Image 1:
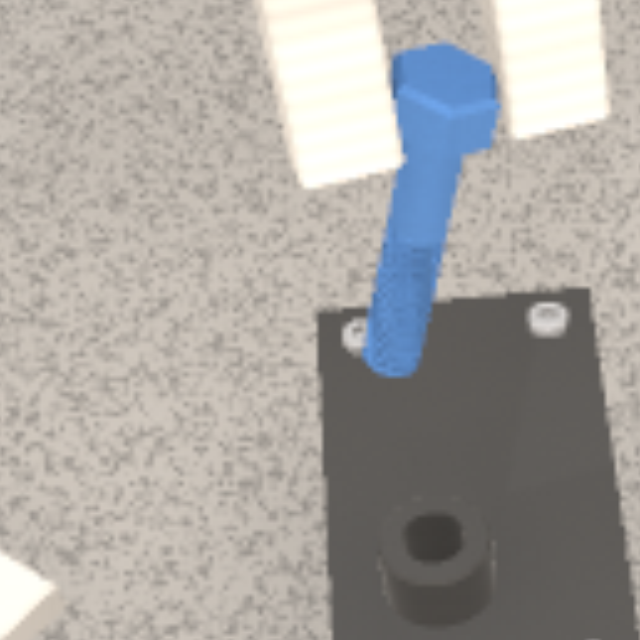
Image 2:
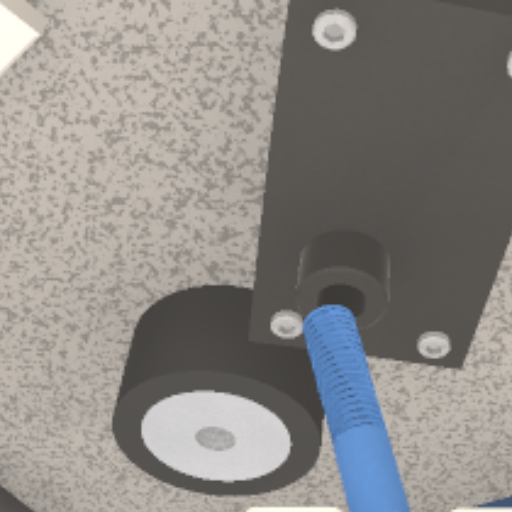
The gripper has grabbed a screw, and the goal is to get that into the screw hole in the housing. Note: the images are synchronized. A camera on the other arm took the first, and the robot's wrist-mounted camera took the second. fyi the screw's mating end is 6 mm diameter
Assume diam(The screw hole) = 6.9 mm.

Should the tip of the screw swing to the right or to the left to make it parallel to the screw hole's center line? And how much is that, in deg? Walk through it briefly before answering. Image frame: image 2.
Tip at [328, 321]
20 mm back along its center line: [366, 462]
If it were straight, that would be at [313, 465]
The difference has a component of 52.0 px to the right
At about 9.83 px/mm, that's 52.0 / 9.83 = 5.3 mm
Its rear end leans asin(5.3 / 20) = 15° that way, so its tip points to the left
Answer: Right, 15 degrees
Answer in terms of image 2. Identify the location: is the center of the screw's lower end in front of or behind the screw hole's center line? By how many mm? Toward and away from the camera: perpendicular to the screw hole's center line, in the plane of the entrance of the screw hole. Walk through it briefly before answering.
Image 2: tip at [328, 321], screw hole at [341, 302]
Image 1: tip at [390, 358], screw hole at [433, 537]
Let g be the gap along the axis, d the offset away from image 2's camera, and s the offset to the right in image 2
s ≈ -1.4 mm
In image 2 it looks 2.3 mm out along the axis: 0.72 g + 0.7 d + 0.01 s = 2.3
In image 1 it looks 18.8 mm out along the axis: 0.63 g - 0.78 d + 0.01 s = 18.8
Solving: g = 14.9 mm, d = -12.1 mm
Answer: In front, 12.1 mm
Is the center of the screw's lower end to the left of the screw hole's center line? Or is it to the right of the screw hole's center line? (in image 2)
Left
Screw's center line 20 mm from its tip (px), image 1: [421, 204]
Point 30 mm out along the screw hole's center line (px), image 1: [402, 336]
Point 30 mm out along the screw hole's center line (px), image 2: [324, 490]
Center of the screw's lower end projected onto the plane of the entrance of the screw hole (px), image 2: [337, 234]
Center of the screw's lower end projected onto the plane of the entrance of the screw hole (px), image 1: [406, 454]
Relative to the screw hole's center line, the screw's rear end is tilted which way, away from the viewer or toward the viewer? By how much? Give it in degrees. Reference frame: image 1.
Away, 1 degree
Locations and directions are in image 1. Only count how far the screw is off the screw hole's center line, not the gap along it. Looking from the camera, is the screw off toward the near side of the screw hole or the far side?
Far side
